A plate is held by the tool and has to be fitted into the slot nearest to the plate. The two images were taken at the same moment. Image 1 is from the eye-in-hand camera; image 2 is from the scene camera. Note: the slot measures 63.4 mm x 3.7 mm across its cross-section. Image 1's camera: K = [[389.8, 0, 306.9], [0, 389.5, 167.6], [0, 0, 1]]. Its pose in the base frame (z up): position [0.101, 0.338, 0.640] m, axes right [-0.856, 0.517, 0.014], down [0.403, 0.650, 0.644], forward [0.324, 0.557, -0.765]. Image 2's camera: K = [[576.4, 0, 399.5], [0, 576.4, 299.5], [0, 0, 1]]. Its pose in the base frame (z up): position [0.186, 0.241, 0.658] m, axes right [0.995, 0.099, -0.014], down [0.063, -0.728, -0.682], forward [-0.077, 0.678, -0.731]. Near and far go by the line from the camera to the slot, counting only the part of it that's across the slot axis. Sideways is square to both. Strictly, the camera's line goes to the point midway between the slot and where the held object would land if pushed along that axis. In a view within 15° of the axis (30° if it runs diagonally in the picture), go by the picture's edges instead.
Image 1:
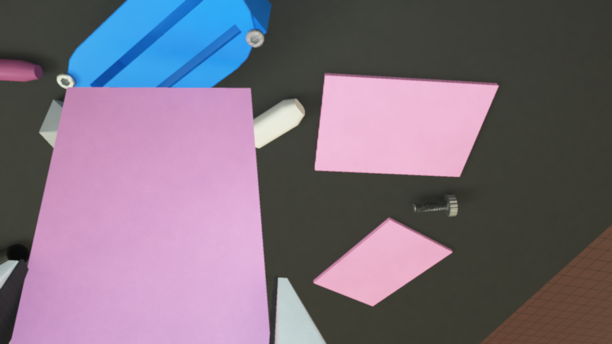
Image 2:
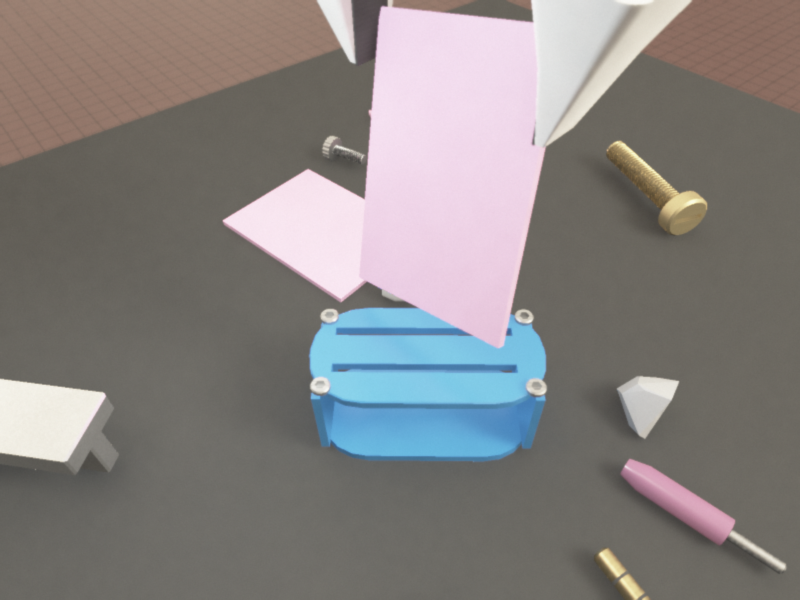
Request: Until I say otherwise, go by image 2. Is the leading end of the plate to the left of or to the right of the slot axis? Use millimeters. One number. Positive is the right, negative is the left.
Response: 0

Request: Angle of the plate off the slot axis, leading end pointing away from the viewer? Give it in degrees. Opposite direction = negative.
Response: -21

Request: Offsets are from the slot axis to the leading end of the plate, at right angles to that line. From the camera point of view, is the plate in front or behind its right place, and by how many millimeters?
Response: In front, 2 mm

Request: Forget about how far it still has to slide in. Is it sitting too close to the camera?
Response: Yes

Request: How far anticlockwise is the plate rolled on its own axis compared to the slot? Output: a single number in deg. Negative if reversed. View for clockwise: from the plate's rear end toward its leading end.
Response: -43

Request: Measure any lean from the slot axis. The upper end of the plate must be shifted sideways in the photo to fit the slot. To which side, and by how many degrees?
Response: Left, 6°
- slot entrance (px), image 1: (178, 75)
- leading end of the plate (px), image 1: (163, 89)
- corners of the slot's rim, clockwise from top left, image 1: (123, 112), (235, 24), (241, 32), (130, 118)
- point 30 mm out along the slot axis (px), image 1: (157, 116)
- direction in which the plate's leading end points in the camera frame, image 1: [-0.13, -0.86, 0.49]
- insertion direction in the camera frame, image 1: [-0.01, -0.64, 0.77]
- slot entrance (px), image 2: (423, 331)
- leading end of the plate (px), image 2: (424, 308)
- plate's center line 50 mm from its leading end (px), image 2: (444, 161)
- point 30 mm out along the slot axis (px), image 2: (425, 271)
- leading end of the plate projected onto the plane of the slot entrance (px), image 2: (423, 336)
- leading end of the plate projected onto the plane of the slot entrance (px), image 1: (173, 71)

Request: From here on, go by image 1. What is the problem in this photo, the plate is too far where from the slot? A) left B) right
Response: A

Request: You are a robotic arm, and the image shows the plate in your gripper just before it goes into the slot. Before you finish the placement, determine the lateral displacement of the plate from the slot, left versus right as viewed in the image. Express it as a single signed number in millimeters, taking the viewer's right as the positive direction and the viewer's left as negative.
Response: -2 mm

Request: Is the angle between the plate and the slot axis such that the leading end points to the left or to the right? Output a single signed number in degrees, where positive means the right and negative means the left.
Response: -17

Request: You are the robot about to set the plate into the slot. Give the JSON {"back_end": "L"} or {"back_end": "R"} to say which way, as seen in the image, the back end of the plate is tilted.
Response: {"back_end": "R"}
